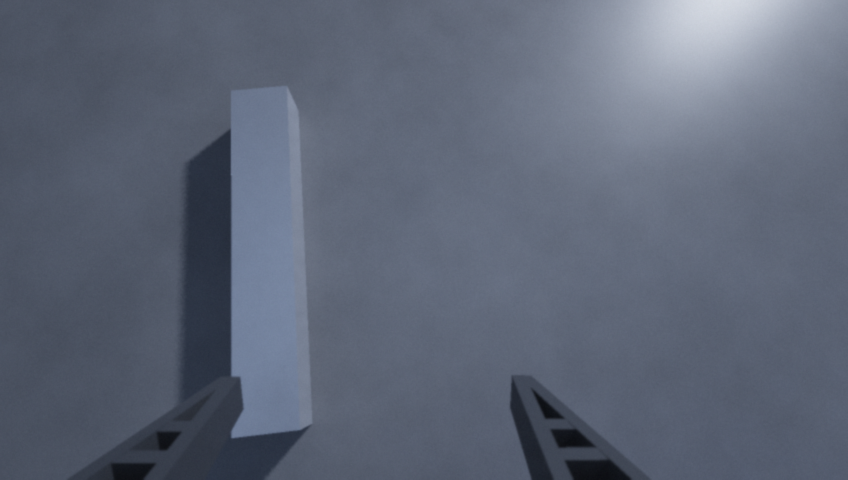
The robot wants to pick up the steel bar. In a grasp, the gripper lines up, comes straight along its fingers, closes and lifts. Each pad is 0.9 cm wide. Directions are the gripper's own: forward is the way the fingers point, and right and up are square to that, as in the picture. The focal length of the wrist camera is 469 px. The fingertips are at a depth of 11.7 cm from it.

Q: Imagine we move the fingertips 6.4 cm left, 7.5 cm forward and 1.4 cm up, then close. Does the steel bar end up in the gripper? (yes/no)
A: yes

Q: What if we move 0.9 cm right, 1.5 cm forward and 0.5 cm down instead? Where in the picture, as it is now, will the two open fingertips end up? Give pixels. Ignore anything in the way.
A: (293, 380) and (530, 379)

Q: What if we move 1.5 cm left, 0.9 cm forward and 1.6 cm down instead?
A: (203, 426) and (447, 424)

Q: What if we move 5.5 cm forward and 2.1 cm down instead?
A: (300, 359) and (479, 359)
